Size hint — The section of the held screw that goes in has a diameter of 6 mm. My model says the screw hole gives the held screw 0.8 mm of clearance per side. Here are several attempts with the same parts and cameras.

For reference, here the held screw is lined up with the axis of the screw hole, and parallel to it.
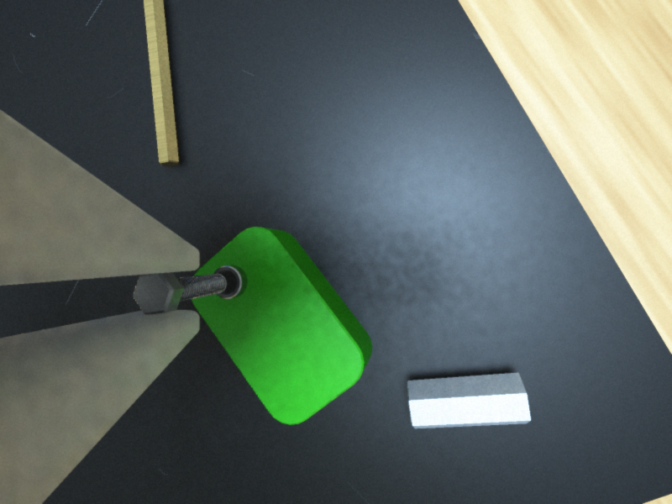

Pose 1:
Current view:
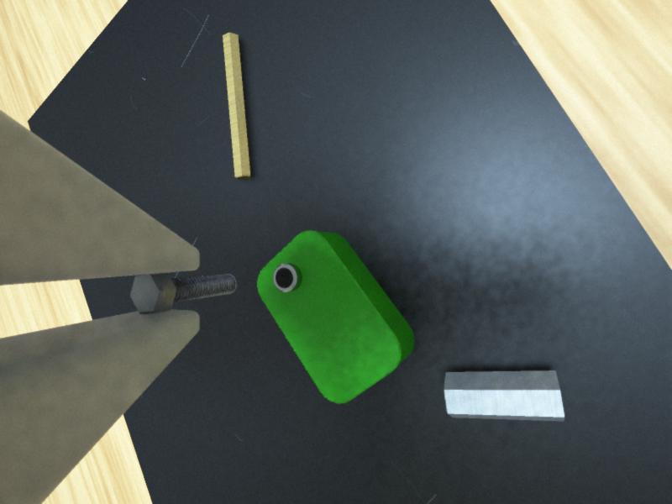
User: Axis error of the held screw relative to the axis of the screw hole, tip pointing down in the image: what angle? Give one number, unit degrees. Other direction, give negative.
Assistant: 0

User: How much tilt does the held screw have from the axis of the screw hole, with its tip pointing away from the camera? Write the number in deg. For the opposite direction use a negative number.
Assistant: 0
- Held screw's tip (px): [229, 283]
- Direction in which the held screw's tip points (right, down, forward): [0.41, 0.00, 0.91]
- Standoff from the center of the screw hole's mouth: 28.8 mm

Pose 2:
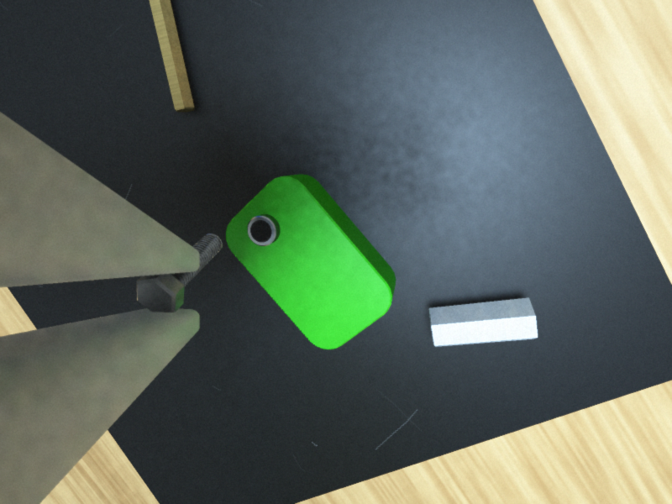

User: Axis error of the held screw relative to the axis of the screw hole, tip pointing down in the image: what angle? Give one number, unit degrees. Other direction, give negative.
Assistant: -14
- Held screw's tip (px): [213, 242]
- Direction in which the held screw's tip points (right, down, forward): [0.18, -0.48, 0.86]
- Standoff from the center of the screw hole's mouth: 17.3 mm

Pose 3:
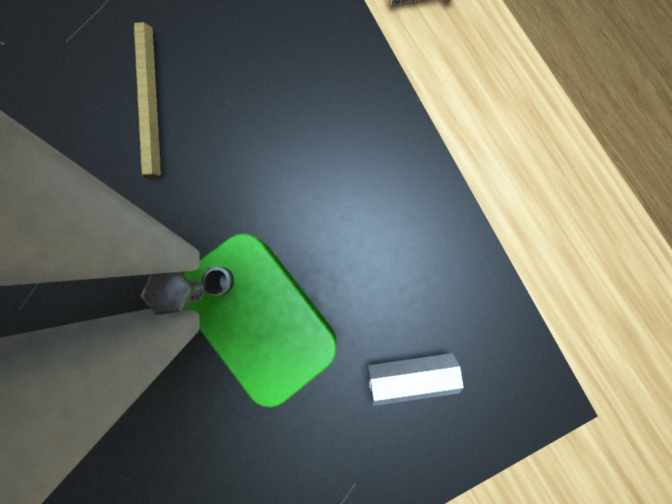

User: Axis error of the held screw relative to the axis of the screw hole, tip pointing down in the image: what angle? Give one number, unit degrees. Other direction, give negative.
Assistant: 0

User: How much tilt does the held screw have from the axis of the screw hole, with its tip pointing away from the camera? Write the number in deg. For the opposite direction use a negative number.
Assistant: 8
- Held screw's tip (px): [194, 291]
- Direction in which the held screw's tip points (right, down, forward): [-0.15, 0.09, 0.98]
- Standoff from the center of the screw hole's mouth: 19.0 mm

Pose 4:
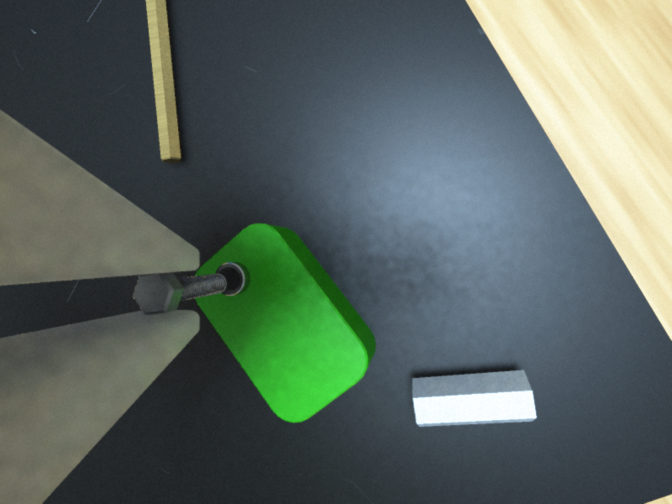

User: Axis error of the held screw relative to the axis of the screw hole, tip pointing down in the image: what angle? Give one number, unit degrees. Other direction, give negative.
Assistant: 0

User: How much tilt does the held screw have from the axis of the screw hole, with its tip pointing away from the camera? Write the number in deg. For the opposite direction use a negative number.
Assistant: 0
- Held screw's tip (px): [218, 283]
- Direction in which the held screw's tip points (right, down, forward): [0.21, 0.00, 0.98]
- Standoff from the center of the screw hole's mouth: 3.9 mm

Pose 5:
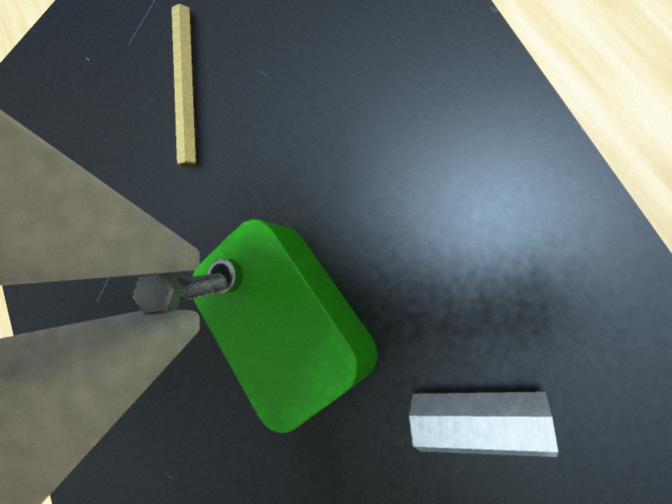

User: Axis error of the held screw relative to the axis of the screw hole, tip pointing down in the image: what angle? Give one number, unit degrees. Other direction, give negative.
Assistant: -4

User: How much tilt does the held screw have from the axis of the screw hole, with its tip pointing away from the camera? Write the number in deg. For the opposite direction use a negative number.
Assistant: 10
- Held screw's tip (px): [218, 283]
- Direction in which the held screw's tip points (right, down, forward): [0.21, 0.00, 0.98]
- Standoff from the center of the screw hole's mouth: 0.9 mm
